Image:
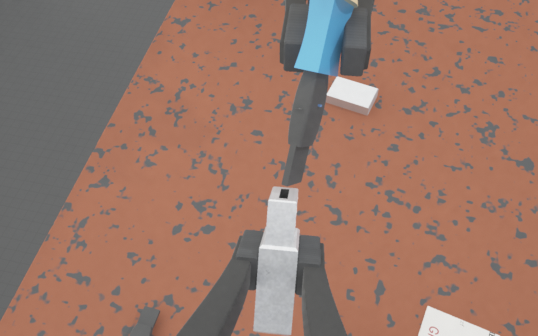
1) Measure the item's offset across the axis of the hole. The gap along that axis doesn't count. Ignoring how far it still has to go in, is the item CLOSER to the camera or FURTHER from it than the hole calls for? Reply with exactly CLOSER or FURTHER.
FURTHER
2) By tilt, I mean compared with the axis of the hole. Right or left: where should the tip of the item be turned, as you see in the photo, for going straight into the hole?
right
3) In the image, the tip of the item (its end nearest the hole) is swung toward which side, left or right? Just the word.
left
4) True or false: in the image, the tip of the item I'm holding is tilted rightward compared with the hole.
False
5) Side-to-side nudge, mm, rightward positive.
-1.9 mm
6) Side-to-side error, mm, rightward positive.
1.9 mm
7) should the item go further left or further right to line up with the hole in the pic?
further left
